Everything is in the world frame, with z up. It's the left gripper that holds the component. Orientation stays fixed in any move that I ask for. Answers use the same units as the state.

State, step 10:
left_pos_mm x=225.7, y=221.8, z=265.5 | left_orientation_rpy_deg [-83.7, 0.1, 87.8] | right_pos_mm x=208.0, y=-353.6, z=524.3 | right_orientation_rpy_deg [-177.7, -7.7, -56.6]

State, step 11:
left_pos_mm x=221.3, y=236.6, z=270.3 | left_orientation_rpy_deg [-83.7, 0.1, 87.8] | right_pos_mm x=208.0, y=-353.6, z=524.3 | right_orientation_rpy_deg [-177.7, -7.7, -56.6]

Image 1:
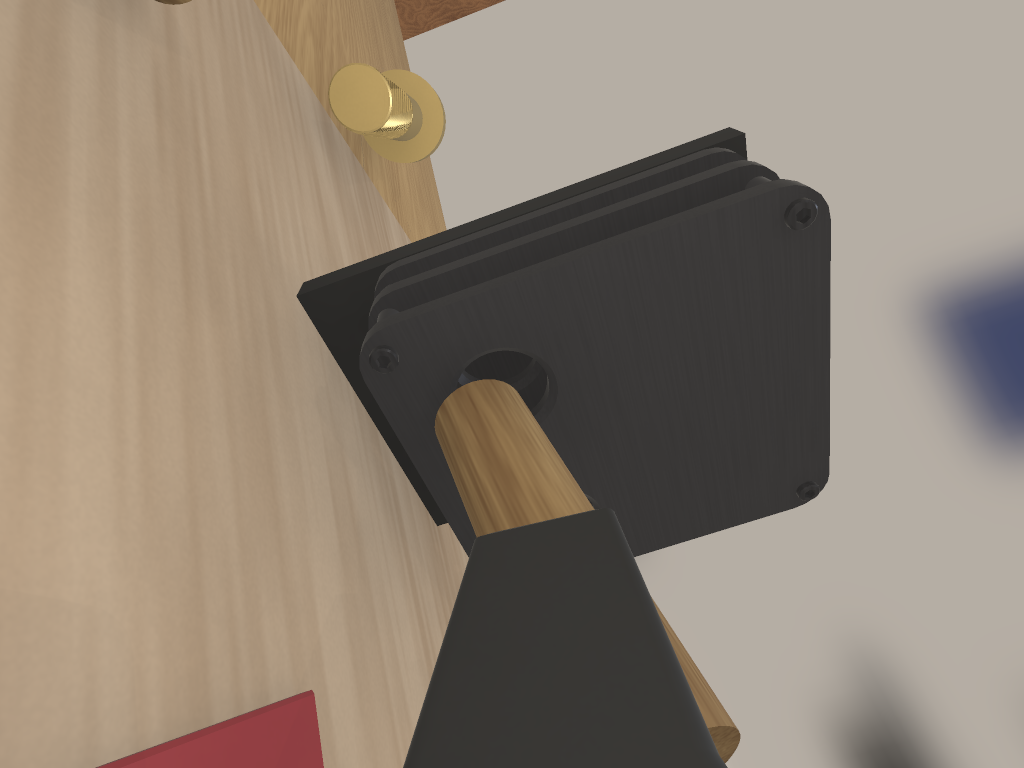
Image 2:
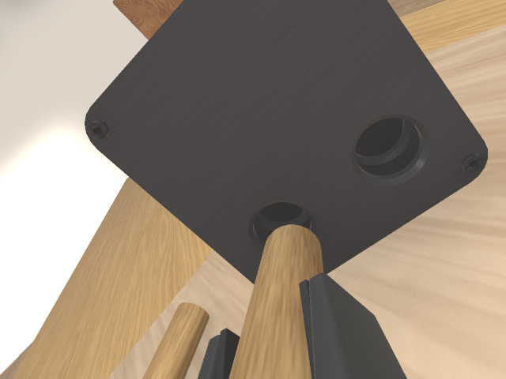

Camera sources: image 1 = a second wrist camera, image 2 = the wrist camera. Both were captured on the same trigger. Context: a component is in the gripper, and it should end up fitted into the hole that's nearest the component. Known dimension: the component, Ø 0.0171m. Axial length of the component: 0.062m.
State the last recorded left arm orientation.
[-83.7, 0.1, 87.8]
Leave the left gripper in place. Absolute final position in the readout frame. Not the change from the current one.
x=221.3, y=236.6, z=270.3
